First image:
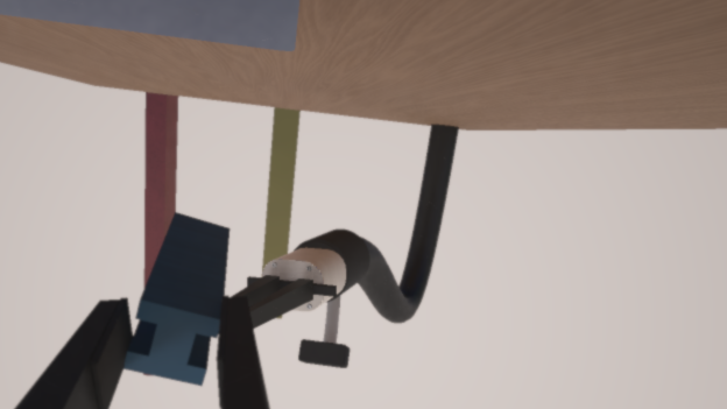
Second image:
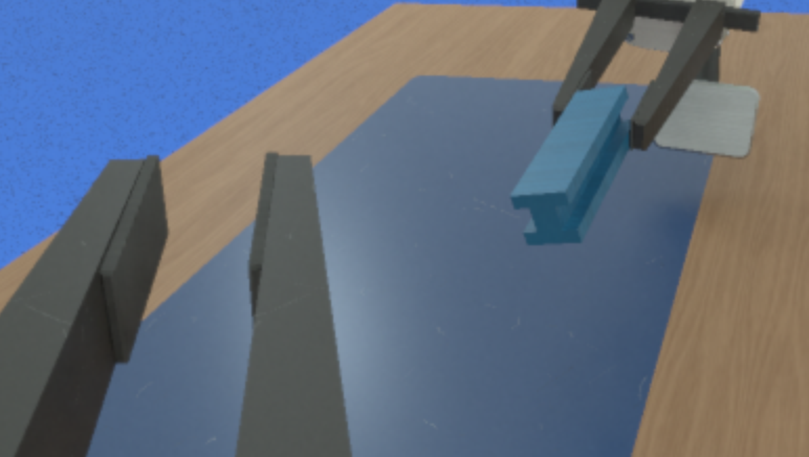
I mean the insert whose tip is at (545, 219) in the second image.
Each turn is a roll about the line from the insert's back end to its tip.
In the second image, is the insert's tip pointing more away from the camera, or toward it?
toward
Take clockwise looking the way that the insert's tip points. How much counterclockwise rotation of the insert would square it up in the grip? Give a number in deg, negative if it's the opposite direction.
18
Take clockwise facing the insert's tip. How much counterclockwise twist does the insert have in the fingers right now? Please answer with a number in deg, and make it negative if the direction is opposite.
18
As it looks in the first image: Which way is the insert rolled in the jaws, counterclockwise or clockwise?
clockwise
